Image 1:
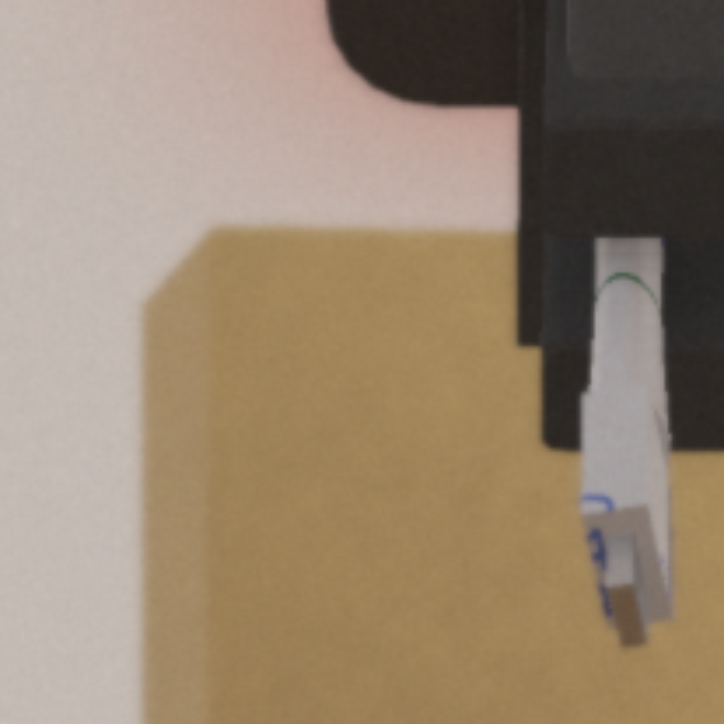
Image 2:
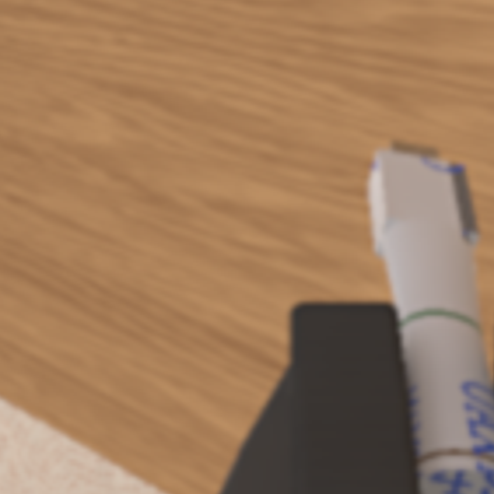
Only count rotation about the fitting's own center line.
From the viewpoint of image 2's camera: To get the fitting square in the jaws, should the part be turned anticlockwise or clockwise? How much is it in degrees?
anticlockwise, 12 deg
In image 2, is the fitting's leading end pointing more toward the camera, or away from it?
away
